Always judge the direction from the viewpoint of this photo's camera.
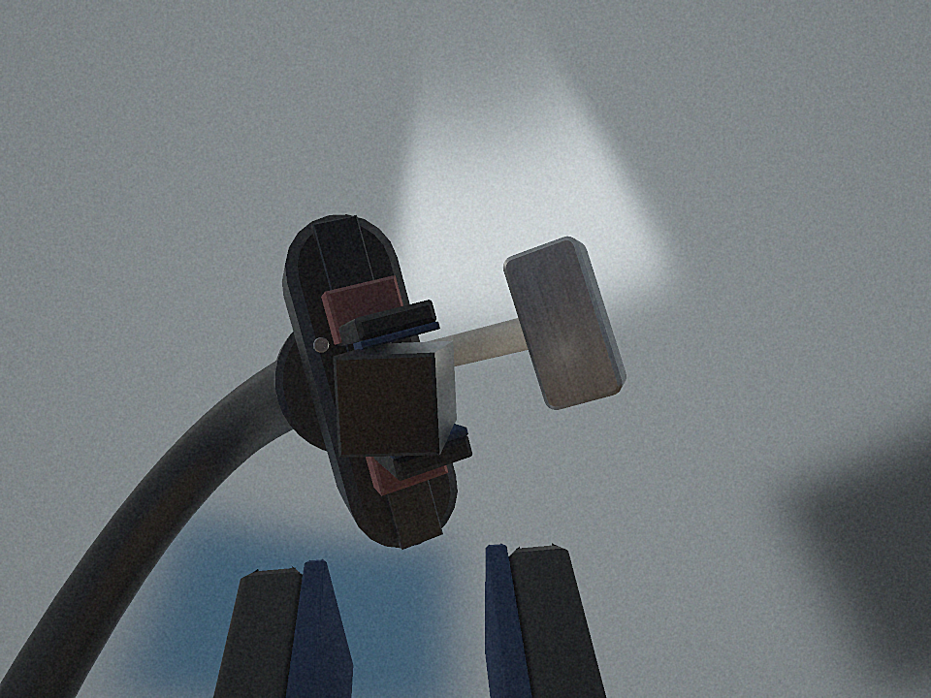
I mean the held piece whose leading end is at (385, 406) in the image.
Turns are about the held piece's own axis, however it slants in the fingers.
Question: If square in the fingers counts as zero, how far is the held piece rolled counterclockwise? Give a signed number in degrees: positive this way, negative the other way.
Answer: -12
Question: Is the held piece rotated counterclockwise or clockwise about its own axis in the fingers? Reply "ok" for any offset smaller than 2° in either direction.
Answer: Clockwise
